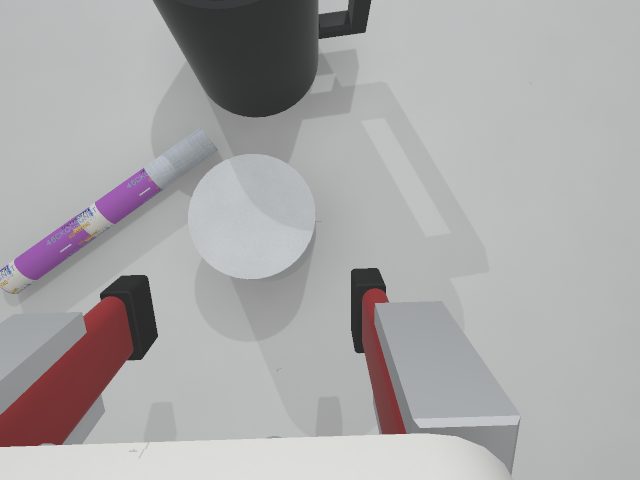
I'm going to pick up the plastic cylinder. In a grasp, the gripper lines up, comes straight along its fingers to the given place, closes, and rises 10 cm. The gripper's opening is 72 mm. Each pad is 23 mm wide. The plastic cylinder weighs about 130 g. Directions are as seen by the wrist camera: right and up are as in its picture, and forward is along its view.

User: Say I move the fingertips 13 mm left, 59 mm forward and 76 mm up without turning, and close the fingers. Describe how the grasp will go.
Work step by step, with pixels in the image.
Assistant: Open fingertips: (177, 139) and (317, 135)
Their height above the table: 38 mm
Way in: clear.
The fingers overlap it by 19 mm from their tips.
They meet a corner or a slope.
That's too steep for friction to hold.
Answer: It slips out as the fingers close.

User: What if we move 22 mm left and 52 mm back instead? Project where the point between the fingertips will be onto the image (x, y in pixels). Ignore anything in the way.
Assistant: (118, 340)

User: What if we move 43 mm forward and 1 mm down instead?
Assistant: (267, 292)
